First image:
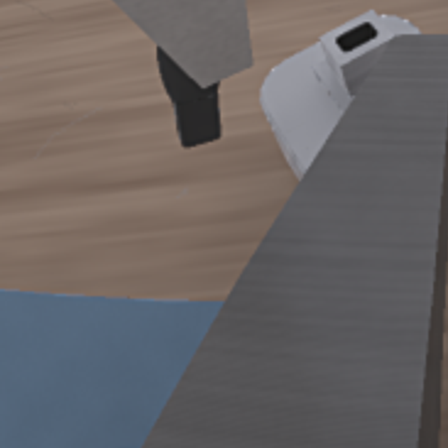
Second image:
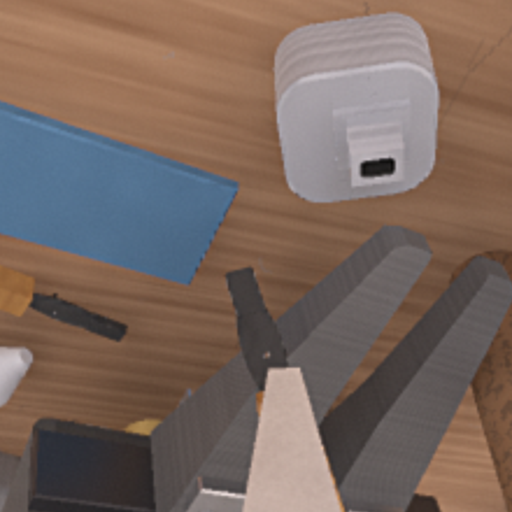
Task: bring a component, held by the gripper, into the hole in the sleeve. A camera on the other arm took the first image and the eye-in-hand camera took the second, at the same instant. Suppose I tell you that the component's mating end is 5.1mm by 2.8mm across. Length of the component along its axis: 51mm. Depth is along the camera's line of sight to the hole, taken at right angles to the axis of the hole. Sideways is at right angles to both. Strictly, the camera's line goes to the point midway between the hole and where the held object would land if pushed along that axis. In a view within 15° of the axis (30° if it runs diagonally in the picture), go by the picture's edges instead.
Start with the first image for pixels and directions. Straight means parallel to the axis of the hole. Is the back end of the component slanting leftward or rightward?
It slants rightward.
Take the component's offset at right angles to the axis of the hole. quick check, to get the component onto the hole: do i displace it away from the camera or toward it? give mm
away from the camera, 14.0 mm
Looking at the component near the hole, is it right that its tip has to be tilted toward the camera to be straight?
Yes
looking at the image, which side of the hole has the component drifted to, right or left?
left
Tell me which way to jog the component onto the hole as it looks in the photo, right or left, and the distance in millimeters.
Right, 23.8 millimeters
